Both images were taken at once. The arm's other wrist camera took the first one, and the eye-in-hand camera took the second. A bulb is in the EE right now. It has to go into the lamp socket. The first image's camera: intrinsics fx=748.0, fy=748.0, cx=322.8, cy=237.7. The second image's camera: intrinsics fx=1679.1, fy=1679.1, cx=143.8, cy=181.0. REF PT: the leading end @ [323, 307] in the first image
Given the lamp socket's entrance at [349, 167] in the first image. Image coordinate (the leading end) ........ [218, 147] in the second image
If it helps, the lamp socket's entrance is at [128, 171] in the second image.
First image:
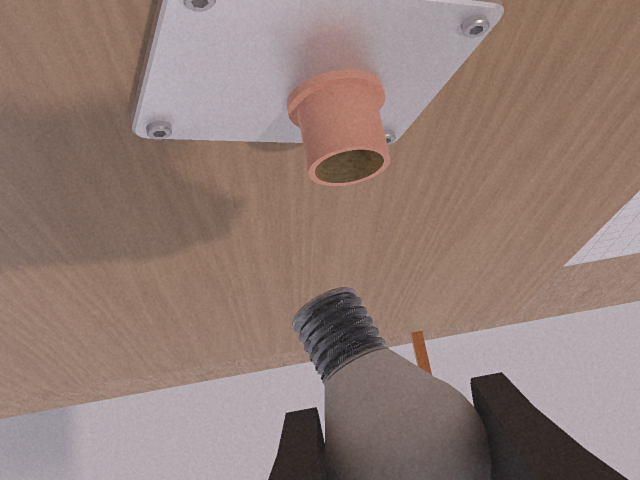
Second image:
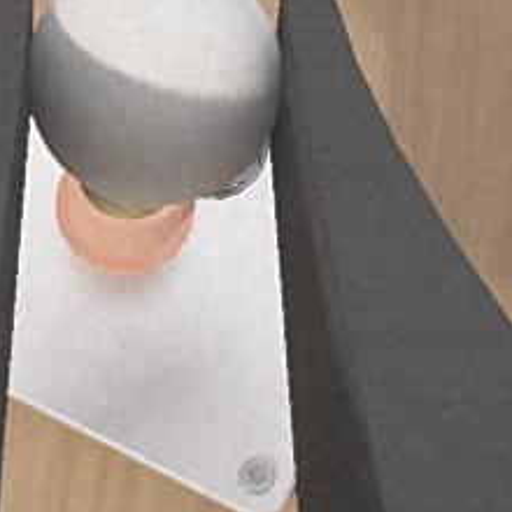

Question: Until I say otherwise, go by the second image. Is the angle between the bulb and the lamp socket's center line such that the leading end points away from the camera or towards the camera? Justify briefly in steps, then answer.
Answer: Leading end at [218, 147]
30 mm back along its center line: [156, 81]
If it were straight, that would be at [242, 53]
The difference has a component of 36.5 px towards the camera
At about 8.33 px/mm, that's 36.5 / 8.33 = 4.4 mm
Its tail end leans asin(4.4 / 30) = 8° that way, so its leading end points away from the camera
=> away
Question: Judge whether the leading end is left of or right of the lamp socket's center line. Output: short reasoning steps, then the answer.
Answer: Leading end at [218, 147], lamp socket at [128, 171]
Gap along the axis ≈ 31.3 mm
Pushed straight in, it lands at [199, 223]
Its miss has a component of 78.4 px right
Scale that way ≈ 6.88 px/mm
Offset = 78.4 / 6.88 = 11.4 mm
=> right
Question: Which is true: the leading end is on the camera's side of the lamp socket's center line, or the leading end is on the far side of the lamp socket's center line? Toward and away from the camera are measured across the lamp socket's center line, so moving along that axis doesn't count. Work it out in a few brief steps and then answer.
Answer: The second image: leading end at [218, 147], lamp socket at [128, 171]
The first image: leading end at [323, 307], lamp socket at [349, 167]
Let g be the gap along the axis, d the offset away from the second image's camera, and s the offset to the right in the second image
s ≈ 11.4 mm
In the second image it looks 4.2 mm out along the axis: 0.34 g + 0.94 d - 0.06 s = 4.2
In the first image it looks 24.6 mm out along the axis: 0.9 g + 0.43 d - 0.08 s = 24.6
Solving: g = 31.3 mm, d = -6.1 mm
=> camera's side
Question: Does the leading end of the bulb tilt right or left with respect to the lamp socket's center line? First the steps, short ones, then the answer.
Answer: Leading end at [218, 147]
30 mm back along its center line: [156, 81]
If it were straight, that would be at [242, 53]
The difference has a component of 79.2 px left
At about 9.07 px/mm, that's 79.2 / 9.07 = 8.7 mm
Its tail end leans asin(8.7 / 30) = 17° that way, so its leading end points right
=> right
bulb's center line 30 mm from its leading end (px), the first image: [404, 451]
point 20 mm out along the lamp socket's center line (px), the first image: [367, 254]
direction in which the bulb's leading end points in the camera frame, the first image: [-0.46, -0.77, 0.44]
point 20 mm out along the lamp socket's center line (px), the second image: [134, 121]
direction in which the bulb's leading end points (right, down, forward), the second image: [0.27, 0.23, 0.94]
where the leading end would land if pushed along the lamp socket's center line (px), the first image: [297, 160]
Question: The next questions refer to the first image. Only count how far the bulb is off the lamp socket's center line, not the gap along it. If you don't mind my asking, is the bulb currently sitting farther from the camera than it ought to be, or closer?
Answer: closer
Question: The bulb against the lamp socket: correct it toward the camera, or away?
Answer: away
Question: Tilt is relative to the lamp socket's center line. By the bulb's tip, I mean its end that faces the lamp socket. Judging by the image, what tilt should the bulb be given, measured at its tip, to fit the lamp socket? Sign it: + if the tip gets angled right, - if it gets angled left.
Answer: 18°
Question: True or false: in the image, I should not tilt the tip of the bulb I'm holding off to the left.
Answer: True
